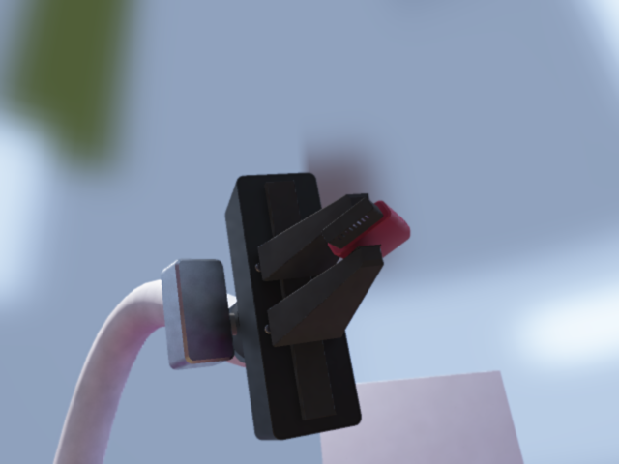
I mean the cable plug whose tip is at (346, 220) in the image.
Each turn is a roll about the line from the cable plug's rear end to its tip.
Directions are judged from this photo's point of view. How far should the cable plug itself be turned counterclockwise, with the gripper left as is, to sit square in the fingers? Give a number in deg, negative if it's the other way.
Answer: -22
